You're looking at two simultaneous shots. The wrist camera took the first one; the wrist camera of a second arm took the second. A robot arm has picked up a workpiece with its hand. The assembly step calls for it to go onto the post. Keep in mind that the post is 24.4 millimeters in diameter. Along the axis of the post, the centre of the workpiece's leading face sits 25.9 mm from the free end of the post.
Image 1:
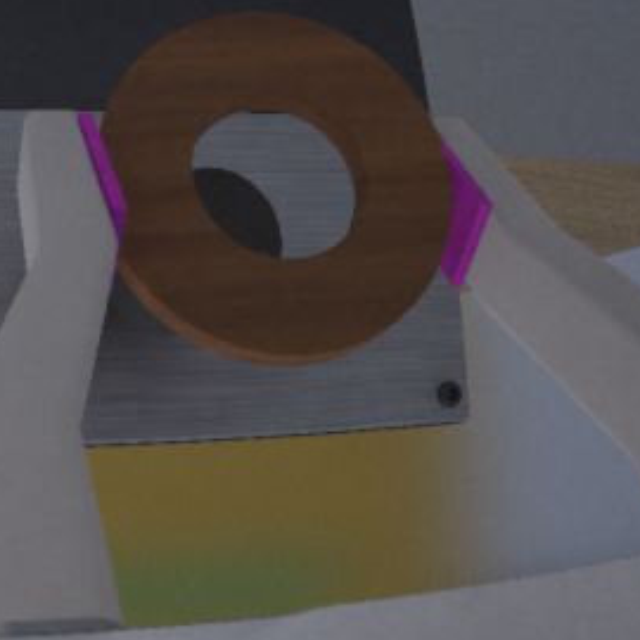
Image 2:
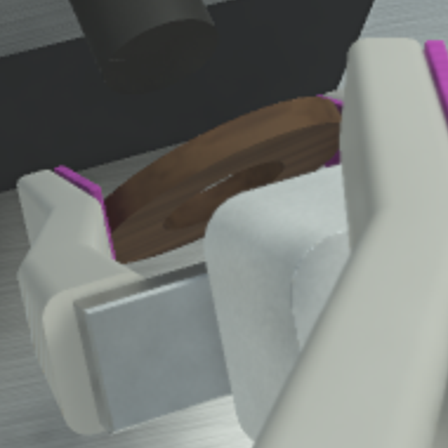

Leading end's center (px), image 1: (271,188)
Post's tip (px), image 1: (215,238)
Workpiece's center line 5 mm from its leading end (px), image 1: (279,174)
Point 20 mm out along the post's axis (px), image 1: (257,208)
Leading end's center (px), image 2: (210,170)
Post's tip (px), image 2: (161,58)
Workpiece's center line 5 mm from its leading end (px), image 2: (222,192)
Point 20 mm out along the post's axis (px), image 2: (199,140)
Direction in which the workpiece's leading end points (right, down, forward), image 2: [-0.44, -0.85, 0.28]
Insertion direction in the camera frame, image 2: [-0.35, -0.82, 0.45]
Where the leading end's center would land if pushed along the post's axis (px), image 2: (160,62)
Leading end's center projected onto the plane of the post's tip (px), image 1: (214,229)
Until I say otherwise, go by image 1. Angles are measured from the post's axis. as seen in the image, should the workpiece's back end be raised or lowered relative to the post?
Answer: it should be lowered.
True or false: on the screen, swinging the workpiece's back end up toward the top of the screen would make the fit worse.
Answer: True
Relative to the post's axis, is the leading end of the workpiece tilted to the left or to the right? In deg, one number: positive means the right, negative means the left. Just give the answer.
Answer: 6.6
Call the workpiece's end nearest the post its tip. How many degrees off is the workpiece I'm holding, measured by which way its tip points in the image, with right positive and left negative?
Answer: 6.6°
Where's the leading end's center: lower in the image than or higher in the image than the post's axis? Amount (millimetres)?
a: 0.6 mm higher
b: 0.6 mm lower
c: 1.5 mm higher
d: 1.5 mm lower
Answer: c
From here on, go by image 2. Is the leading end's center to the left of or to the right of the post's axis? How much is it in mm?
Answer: 0.6 mm left
